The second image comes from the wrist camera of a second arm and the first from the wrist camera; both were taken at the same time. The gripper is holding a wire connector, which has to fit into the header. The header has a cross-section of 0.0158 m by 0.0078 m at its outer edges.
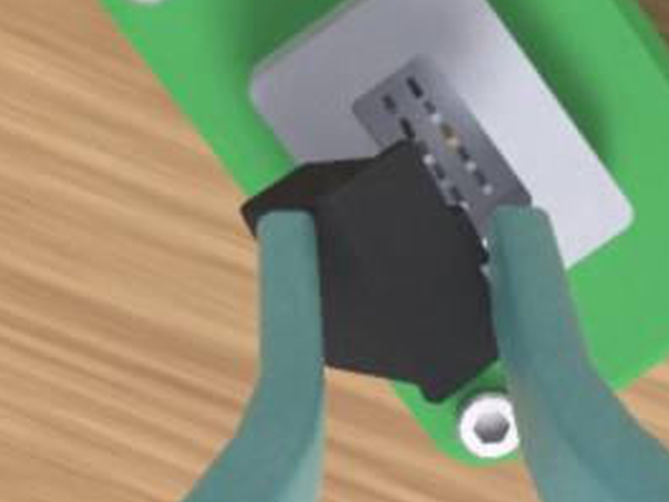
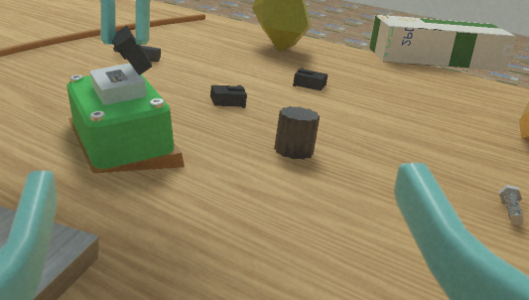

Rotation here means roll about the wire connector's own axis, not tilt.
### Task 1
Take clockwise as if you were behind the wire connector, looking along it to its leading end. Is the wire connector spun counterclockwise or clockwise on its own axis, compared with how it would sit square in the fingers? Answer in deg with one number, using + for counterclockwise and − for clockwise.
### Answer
30

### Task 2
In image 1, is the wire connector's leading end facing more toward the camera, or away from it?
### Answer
Away

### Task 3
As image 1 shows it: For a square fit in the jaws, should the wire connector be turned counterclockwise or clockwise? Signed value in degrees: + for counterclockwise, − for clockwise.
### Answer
-30
